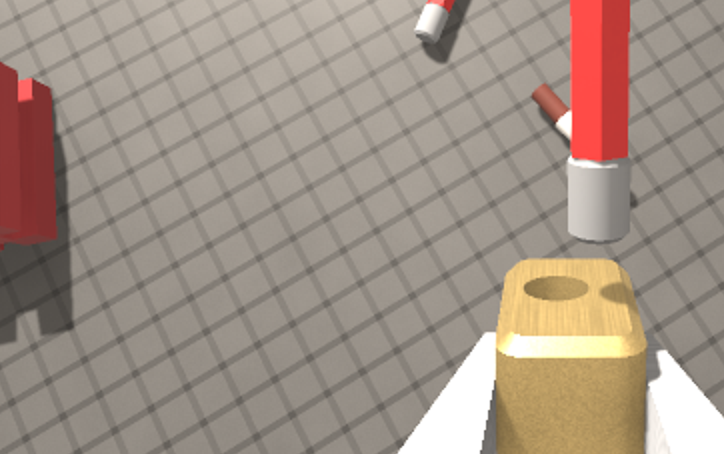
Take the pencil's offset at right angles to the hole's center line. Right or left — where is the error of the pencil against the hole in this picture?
Right
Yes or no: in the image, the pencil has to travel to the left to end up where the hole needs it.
Yes
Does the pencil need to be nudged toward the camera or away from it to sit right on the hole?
Away from it
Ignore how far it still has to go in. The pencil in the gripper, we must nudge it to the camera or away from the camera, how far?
Away from the camera, 4.0 mm.
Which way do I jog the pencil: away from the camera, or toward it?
away
